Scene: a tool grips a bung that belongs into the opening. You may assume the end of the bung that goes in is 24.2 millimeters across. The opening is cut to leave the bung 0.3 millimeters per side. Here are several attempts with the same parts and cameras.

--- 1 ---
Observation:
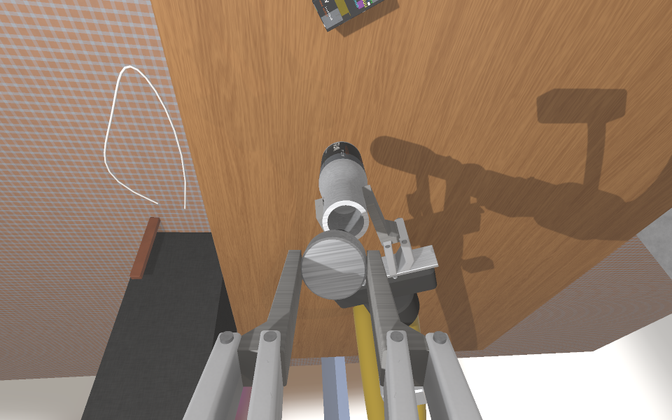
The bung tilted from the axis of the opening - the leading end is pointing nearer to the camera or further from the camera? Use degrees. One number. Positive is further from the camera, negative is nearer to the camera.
11
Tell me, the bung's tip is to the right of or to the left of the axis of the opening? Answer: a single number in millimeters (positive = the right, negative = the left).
-5
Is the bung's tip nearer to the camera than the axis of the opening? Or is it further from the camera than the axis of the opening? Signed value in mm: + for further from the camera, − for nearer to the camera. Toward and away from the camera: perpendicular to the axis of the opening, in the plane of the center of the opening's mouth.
4
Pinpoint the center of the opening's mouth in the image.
(345, 222)
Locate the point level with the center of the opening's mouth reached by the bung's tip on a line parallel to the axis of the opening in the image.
(338, 228)

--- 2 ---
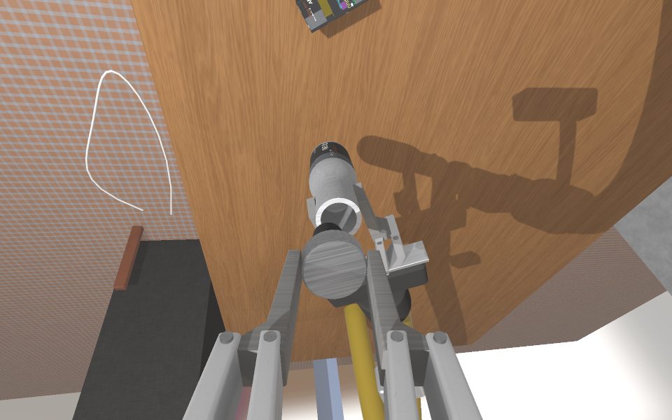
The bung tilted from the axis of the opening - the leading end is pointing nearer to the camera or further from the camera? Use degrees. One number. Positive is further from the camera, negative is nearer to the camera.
2
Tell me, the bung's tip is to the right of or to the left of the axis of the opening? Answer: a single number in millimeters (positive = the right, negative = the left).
-8
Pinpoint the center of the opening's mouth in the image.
(338, 219)
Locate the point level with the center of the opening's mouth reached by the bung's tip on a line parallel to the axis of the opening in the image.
(326, 220)

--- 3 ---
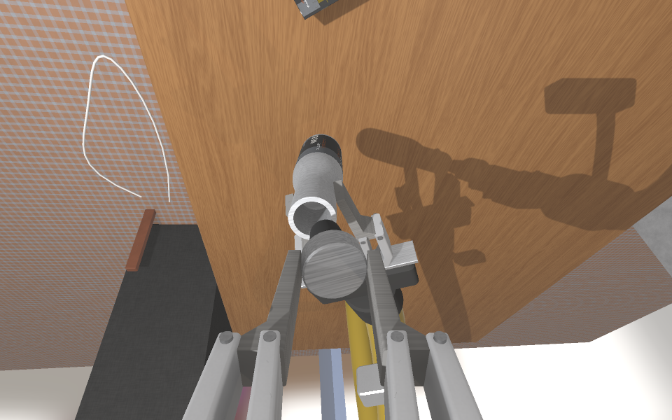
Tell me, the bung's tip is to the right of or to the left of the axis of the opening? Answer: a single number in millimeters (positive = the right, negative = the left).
9
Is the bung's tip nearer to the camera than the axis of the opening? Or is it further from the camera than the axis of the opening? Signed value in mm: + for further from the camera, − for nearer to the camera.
1
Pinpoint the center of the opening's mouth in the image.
(312, 219)
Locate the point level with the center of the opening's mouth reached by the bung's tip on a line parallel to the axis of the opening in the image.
(325, 222)
